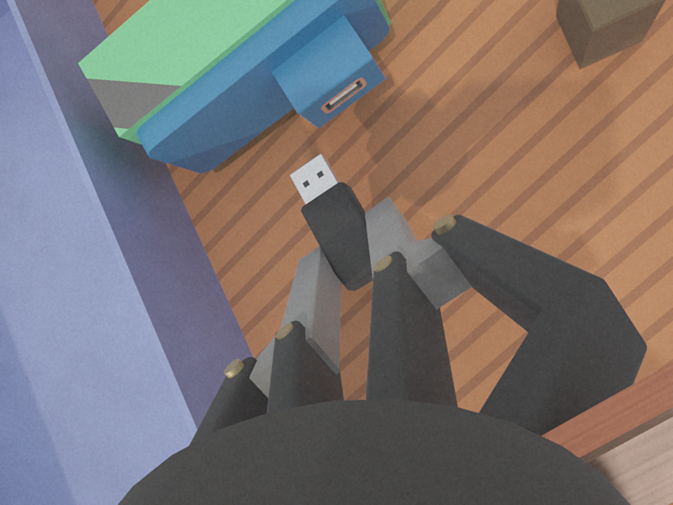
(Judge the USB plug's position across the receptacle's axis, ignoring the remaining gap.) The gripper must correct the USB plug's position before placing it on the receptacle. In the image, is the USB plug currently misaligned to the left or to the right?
To the left

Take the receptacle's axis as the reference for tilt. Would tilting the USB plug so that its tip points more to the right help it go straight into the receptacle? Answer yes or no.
no

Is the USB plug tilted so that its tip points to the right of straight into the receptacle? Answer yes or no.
yes

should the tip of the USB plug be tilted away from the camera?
no

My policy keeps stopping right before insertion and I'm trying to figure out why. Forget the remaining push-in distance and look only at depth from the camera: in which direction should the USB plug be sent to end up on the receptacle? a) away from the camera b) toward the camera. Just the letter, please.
b

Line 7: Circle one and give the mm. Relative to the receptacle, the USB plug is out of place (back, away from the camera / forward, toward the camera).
Back, away from the camera, 9.9 mm

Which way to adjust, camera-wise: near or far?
Near.
